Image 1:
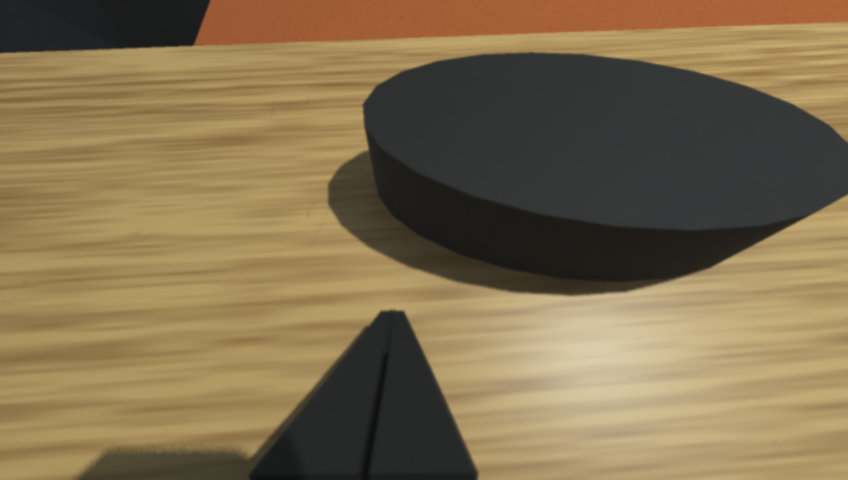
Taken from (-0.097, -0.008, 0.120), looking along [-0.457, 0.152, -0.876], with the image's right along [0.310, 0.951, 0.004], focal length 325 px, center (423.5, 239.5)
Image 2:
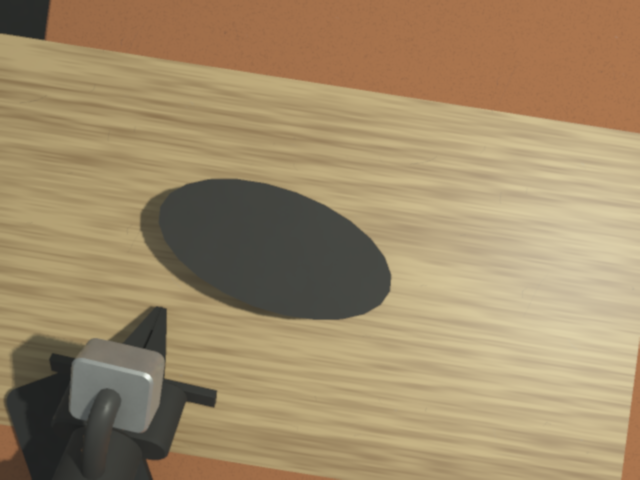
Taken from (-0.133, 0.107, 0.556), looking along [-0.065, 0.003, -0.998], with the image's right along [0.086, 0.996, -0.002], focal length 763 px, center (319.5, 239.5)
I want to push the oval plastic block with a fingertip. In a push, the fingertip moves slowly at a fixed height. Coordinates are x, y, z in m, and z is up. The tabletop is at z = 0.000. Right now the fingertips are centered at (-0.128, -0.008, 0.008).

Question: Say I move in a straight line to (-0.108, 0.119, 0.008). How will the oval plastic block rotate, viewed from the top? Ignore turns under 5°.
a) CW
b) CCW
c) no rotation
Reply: c

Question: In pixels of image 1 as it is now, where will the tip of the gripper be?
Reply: (734, 268)

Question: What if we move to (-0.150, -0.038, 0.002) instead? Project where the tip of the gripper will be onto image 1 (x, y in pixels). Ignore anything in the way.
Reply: (303, 296)

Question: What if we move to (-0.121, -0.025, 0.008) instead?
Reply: (349, 357)
